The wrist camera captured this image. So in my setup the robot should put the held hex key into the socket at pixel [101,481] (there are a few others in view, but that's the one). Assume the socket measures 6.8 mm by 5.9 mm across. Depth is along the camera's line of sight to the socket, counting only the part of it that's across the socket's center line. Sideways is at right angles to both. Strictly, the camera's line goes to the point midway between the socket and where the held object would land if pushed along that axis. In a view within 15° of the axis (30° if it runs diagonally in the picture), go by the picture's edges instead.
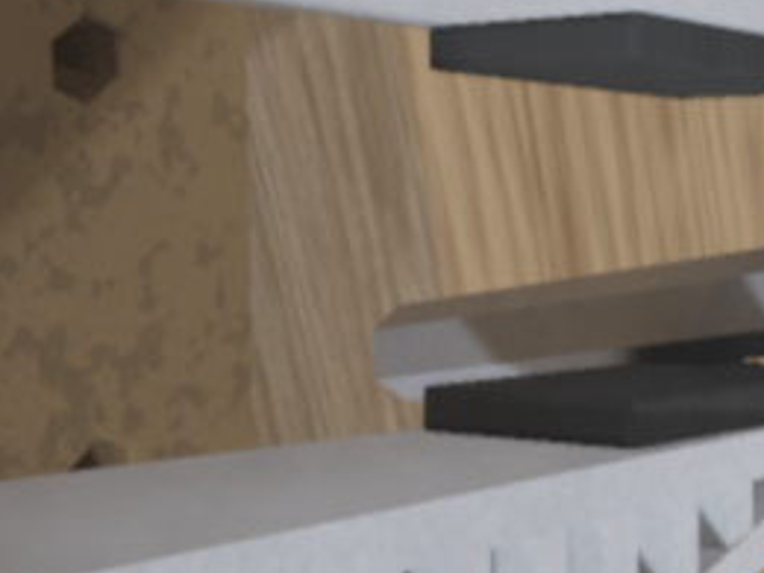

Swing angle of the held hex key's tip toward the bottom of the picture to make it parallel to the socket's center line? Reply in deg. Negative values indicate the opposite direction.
-16
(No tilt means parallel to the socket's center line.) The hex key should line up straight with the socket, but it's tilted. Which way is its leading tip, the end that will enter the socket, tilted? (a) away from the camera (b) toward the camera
a
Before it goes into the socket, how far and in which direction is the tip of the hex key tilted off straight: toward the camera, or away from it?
9° away from the camera
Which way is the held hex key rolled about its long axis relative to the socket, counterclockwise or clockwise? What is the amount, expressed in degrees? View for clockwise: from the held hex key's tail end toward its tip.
13° clockwise
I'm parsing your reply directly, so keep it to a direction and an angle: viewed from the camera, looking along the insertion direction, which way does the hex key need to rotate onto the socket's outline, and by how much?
counterclockwise 13°
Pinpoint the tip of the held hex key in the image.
[397, 353]
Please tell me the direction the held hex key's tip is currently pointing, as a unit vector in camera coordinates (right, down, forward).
[-0.83, 0.19, 0.53]
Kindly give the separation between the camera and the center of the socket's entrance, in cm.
14.3 cm
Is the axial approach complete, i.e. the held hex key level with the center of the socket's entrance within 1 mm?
no
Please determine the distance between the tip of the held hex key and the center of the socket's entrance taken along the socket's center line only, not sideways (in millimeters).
26
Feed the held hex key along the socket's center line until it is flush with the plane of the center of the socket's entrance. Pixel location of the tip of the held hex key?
[132, 285]
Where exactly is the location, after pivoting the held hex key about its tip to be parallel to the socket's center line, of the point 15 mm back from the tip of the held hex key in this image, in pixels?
[580, 400]
